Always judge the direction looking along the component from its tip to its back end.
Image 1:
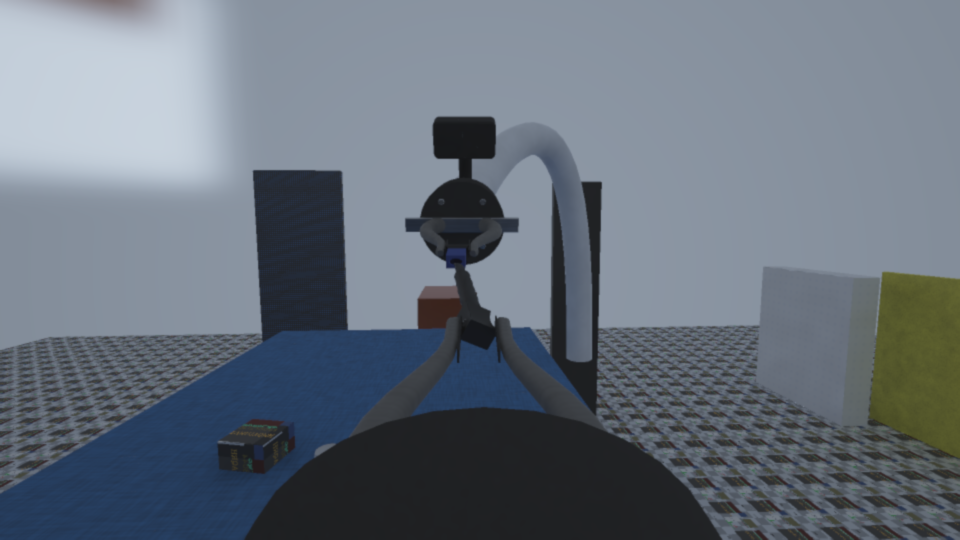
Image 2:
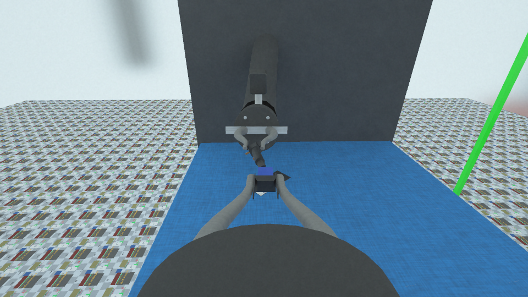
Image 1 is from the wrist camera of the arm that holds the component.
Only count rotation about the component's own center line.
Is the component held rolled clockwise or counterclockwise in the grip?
Counterclockwise

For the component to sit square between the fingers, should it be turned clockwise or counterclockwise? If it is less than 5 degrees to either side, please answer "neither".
Clockwise
